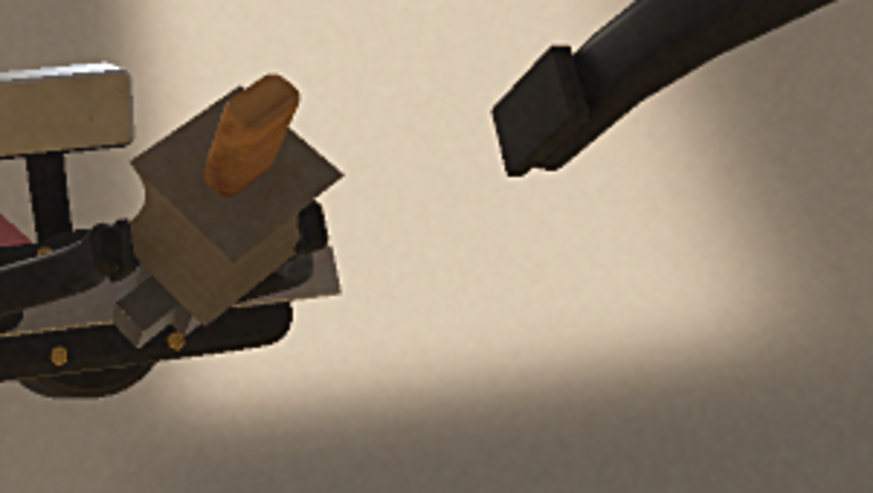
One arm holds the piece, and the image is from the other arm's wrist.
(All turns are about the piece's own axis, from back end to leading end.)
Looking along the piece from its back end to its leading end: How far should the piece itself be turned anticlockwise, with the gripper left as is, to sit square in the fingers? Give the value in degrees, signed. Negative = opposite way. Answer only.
31
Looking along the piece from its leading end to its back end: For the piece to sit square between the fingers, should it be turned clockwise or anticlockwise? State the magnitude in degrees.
31° clockwise
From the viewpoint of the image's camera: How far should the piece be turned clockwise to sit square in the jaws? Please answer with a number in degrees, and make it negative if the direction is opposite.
31
